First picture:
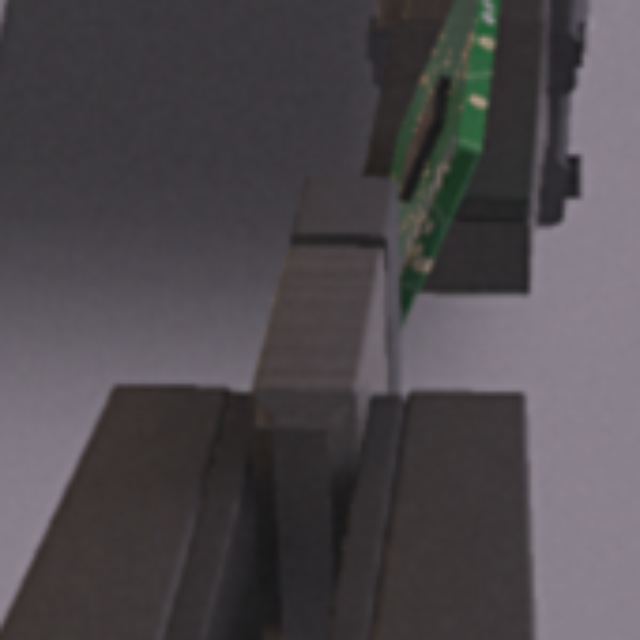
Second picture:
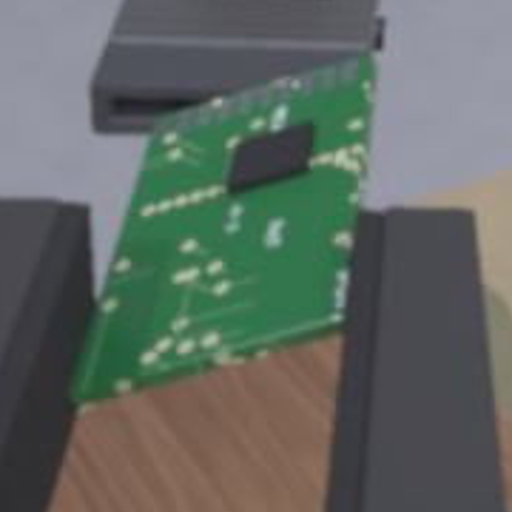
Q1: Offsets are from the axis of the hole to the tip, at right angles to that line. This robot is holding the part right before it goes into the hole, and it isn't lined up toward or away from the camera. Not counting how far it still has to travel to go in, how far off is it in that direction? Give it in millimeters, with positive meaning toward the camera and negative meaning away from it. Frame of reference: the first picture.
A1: +4.4 mm
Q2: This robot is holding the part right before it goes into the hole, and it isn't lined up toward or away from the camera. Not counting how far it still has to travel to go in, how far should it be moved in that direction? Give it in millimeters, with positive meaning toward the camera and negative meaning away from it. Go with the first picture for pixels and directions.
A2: -4.4 mm
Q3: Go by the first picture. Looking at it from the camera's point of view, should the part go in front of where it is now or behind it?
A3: behind
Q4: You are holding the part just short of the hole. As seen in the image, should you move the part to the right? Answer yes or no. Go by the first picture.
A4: No
